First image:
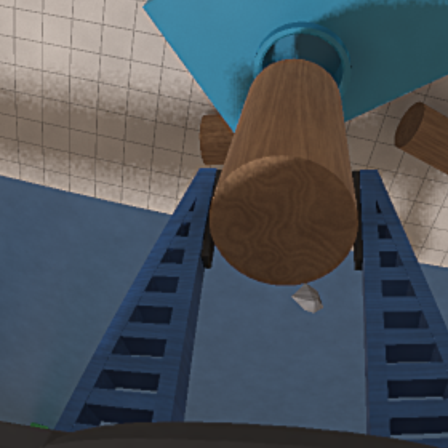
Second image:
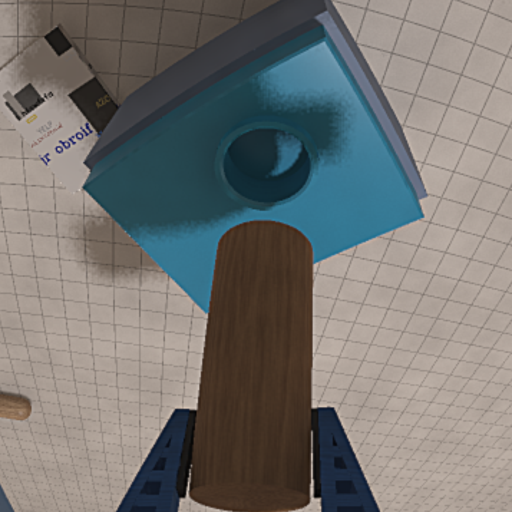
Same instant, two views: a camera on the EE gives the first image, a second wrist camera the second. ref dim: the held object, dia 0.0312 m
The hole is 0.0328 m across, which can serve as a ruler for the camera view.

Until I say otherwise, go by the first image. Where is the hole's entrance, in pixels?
x=301, y=72
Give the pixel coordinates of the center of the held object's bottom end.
x=294, y=104
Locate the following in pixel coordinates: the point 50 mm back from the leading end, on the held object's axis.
x=288, y=165
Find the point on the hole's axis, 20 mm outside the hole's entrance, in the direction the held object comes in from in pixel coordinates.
x=299, y=96
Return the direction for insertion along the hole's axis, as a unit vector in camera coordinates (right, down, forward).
[0.00, -0.57, 0.82]
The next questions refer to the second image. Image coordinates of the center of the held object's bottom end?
x=265, y=253
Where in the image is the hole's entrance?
x=266, y=168
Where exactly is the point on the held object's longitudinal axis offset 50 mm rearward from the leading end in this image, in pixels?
x=255, y=391
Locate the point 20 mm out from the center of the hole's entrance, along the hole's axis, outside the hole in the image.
x=264, y=195
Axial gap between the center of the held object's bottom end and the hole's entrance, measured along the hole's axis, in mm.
41.5 mm
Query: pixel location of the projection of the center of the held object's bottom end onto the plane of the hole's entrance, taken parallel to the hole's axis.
x=269, y=188
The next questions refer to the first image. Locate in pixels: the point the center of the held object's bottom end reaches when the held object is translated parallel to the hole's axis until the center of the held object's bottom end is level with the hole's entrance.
x=300, y=52
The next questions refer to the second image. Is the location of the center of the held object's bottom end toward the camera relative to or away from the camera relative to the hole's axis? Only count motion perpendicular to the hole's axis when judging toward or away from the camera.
away
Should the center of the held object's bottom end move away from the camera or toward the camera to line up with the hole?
toward
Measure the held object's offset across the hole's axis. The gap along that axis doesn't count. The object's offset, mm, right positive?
1.6 mm
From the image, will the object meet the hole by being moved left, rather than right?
Yes
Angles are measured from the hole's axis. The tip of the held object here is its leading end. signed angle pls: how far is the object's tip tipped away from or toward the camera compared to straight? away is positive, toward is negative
-12°
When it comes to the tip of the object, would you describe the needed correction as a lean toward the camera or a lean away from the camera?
Away
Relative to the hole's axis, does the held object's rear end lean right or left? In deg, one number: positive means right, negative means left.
0
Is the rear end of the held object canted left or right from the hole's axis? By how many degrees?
0°
